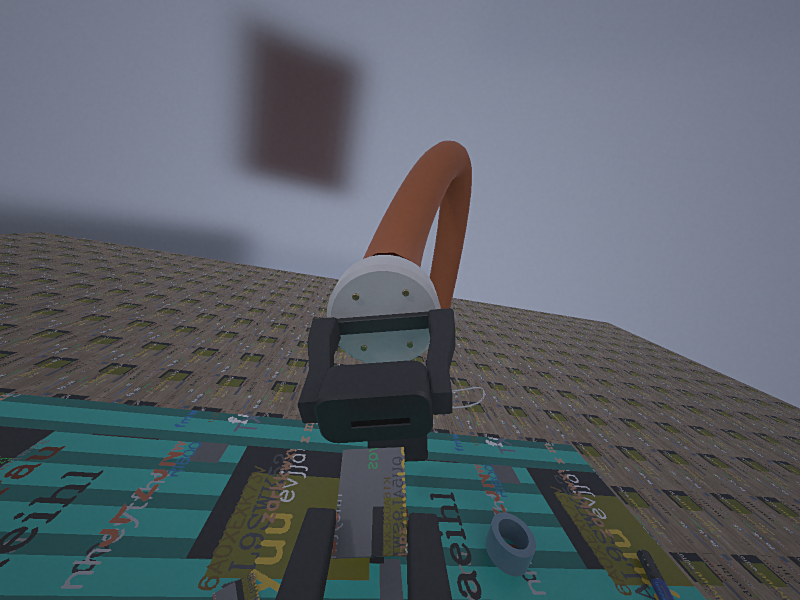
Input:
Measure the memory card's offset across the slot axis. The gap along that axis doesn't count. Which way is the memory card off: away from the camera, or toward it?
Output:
away
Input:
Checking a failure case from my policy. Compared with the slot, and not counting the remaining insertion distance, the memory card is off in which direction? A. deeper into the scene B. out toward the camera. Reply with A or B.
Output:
A
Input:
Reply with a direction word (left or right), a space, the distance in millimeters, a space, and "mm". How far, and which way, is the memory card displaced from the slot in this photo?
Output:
left 1.8 mm
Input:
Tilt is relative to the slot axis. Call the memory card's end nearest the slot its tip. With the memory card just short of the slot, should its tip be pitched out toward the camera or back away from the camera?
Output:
Back away from the camera
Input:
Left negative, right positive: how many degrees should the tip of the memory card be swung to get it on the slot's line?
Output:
3.1°
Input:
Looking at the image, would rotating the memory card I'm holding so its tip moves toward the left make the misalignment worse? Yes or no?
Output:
Yes
